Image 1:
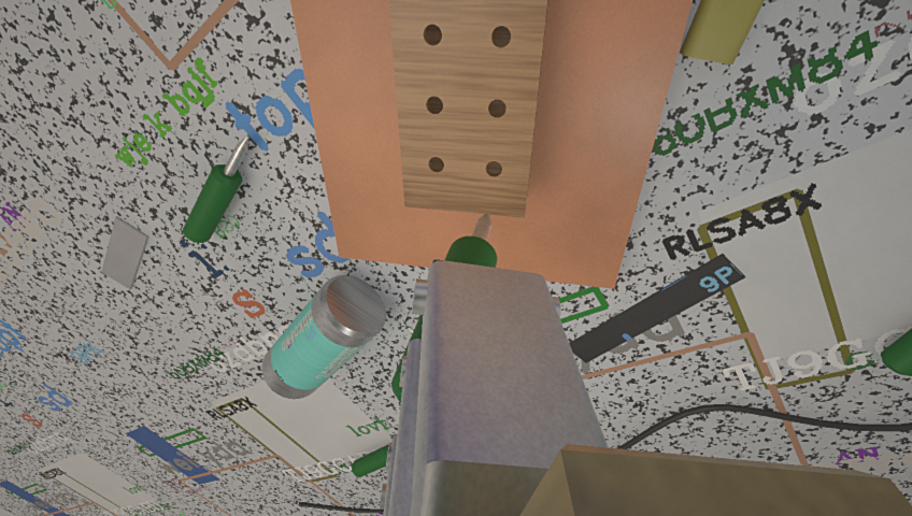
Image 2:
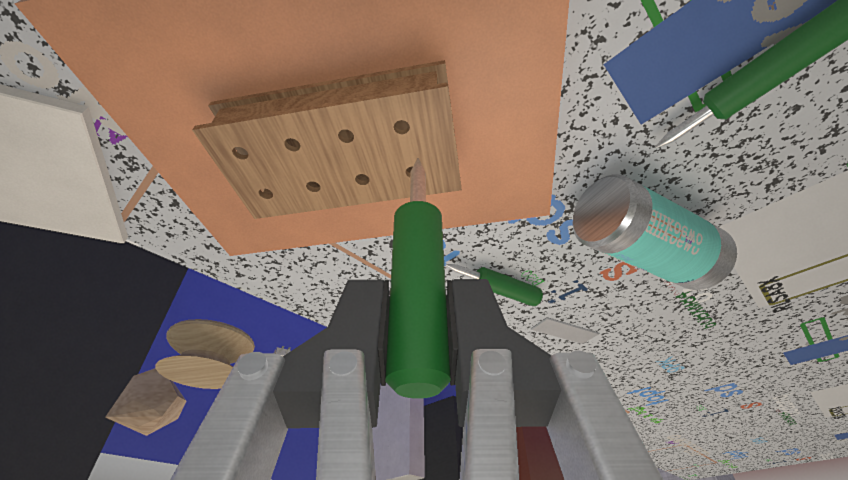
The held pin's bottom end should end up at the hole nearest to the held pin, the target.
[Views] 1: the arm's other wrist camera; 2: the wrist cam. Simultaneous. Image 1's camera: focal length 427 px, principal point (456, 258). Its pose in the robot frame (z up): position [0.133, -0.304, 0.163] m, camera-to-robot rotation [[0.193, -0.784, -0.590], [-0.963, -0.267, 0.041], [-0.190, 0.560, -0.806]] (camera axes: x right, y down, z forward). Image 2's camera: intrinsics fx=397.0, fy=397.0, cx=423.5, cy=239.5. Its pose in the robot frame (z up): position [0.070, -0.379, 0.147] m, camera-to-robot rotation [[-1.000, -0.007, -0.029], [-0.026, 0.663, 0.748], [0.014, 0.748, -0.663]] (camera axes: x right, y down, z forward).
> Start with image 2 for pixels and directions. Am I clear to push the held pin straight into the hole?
Not yet. Move the held pin 5 mm to the left and 2 mm further from the camera. Then slide it straight in.
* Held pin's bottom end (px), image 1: (487, 212)
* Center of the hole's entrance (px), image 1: (493, 169)
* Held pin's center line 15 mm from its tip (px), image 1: (479, 237)
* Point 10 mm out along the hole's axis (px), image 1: (490, 181)
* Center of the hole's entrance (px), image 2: (401, 127)
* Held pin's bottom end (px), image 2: (418, 158)
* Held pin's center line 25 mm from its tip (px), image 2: (418, 218)
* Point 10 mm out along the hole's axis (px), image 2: (401, 144)
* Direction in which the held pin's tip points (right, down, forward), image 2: [-0.01, -0.77, 0.64]
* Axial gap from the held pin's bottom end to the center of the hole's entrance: 20 mm
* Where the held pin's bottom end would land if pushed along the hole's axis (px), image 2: (417, 122)
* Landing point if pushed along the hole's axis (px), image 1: (495, 185)

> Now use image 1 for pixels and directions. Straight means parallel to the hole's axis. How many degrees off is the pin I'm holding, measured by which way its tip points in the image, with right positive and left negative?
2°

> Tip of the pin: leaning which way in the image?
Right

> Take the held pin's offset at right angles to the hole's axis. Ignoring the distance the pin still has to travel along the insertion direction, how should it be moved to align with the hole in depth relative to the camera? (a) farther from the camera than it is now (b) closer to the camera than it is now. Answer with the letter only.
b
